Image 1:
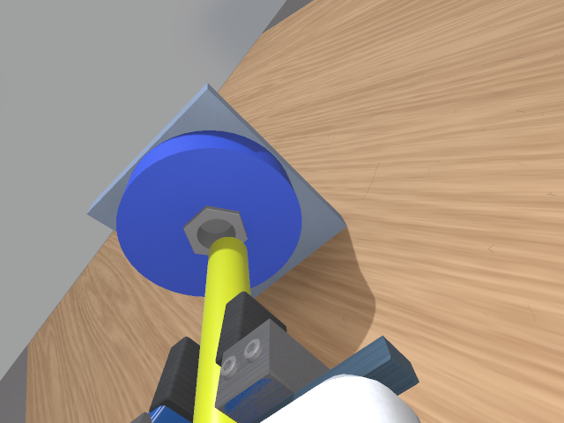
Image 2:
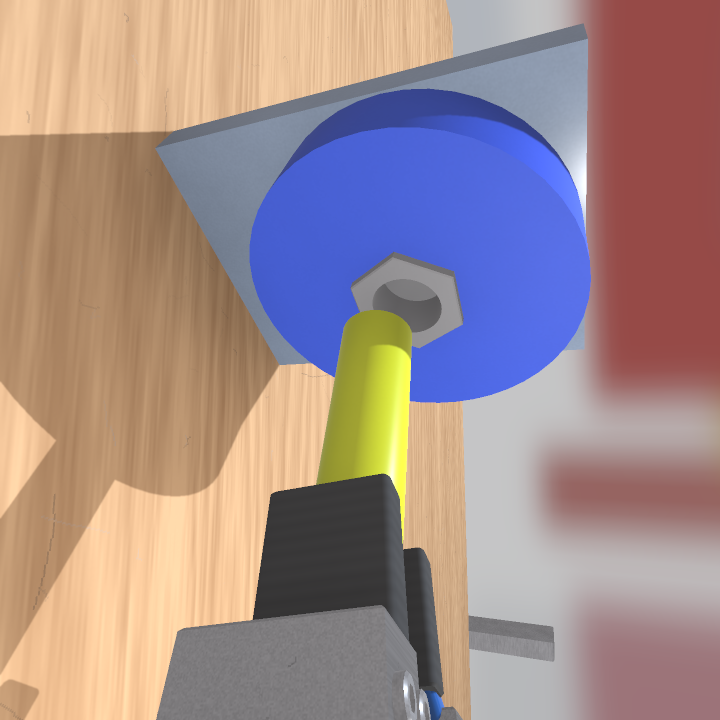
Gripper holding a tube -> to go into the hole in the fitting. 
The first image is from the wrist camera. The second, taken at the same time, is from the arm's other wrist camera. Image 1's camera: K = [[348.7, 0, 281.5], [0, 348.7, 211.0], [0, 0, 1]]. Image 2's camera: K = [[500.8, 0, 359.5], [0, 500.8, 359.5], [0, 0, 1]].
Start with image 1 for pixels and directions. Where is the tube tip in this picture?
(228, 253)
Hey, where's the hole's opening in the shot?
(216, 234)
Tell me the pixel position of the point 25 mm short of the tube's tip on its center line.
(228, 284)
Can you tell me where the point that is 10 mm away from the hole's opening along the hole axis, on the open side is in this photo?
(216, 246)
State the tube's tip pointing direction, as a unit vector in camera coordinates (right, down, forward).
[-0.13, -0.45, 0.88]
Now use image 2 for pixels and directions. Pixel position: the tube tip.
(377, 335)
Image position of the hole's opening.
(406, 307)
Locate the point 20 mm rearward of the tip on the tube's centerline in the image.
(371, 391)
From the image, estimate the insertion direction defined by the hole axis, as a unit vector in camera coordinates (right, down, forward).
[0.21, -0.72, 0.66]
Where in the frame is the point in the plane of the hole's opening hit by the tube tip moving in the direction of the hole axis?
(384, 311)
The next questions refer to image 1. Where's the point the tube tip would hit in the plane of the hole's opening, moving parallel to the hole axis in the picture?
(227, 240)
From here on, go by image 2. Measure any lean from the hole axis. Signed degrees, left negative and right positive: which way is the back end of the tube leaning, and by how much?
+7°
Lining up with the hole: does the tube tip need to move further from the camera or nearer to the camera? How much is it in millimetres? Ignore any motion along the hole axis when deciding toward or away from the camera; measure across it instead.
3.7 mm nearer
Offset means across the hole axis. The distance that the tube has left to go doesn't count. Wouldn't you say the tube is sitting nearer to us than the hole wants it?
No
